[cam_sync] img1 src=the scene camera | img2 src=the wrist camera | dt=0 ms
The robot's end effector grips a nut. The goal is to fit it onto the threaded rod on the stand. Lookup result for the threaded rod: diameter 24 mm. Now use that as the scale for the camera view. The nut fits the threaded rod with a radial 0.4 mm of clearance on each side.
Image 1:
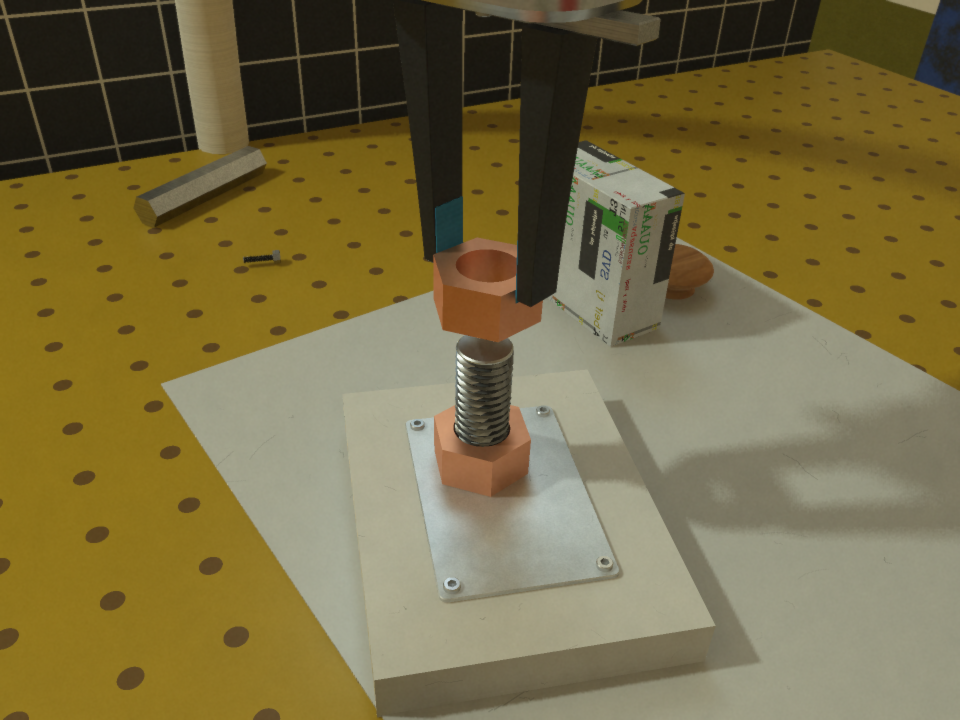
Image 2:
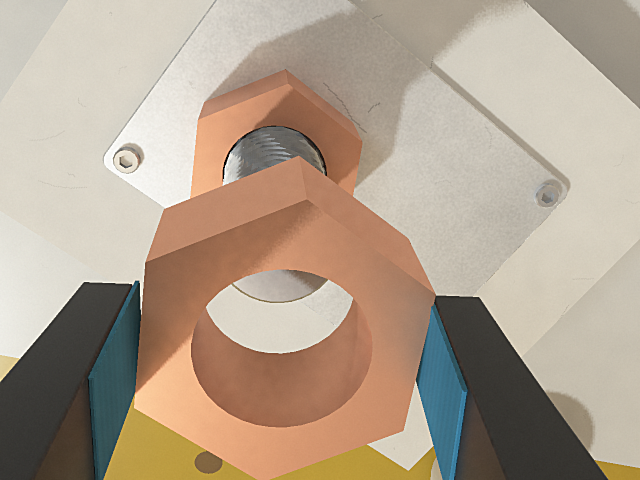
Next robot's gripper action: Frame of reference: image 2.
It's lined up and straight, so push it straight on.

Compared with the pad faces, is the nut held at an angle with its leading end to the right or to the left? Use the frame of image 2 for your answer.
left
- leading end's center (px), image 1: (486, 310)
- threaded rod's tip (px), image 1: (485, 345)
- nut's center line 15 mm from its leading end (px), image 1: (487, 277)
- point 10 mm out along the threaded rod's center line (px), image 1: (485, 324)
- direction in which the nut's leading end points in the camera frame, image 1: [-0.03, 0.80, 0.59]
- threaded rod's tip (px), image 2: (278, 248)
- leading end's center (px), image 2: (279, 286)
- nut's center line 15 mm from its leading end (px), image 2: (281, 332)
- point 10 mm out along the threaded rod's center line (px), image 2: (279, 271)
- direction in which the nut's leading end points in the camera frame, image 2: [-0.08, -0.38, 0.92]
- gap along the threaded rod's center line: 16.6 mm
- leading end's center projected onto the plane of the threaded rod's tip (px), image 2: (277, 247)
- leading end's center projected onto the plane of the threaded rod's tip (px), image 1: (485, 345)
